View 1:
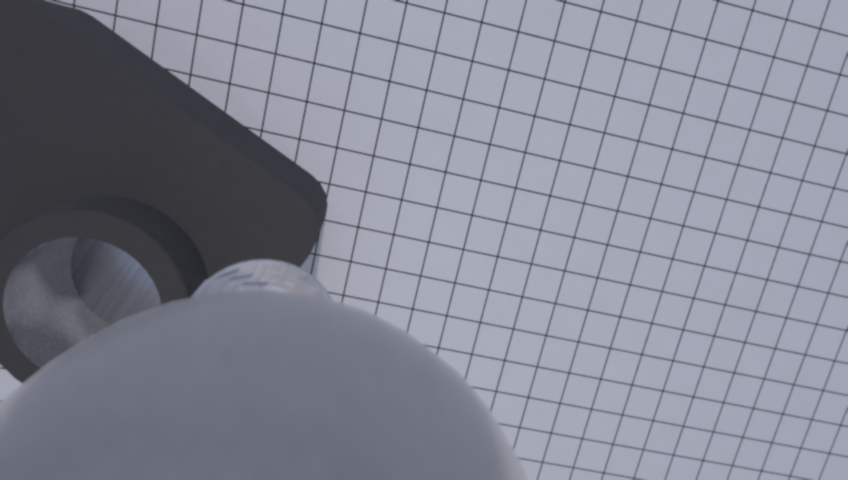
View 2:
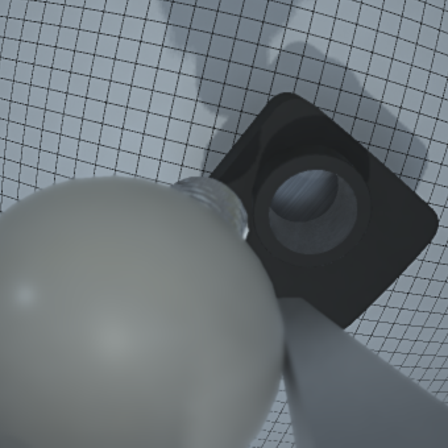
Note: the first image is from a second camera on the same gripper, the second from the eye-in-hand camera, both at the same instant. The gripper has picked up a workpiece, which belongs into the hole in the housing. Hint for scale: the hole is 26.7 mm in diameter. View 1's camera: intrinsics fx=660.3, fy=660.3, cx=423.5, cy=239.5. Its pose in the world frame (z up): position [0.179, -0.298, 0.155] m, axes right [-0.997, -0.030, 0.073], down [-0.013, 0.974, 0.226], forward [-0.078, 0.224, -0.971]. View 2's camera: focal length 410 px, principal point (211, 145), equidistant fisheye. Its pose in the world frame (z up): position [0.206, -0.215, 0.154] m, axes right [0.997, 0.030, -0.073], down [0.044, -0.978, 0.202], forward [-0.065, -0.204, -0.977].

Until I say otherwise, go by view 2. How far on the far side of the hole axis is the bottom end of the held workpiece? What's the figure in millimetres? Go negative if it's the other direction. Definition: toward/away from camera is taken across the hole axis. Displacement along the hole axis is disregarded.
-5.4
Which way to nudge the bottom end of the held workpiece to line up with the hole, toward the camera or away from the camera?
Away
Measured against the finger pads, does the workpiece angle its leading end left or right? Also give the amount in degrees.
Right, 12 degrees
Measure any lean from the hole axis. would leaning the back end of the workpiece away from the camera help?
yes
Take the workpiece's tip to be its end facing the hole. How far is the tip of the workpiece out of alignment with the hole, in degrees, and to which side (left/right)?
8 degrees, right
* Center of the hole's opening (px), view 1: (83, 311)
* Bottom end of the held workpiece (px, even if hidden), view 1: (262, 330)
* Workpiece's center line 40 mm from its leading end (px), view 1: (256, 472)
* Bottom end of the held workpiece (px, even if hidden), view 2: (201, 220)
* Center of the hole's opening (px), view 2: (313, 213)
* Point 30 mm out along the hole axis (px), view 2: (334, 260)
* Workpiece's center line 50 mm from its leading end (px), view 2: (130, 319)
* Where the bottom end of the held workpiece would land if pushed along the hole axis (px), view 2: (204, 209)
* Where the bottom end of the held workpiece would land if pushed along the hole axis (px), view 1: (270, 312)
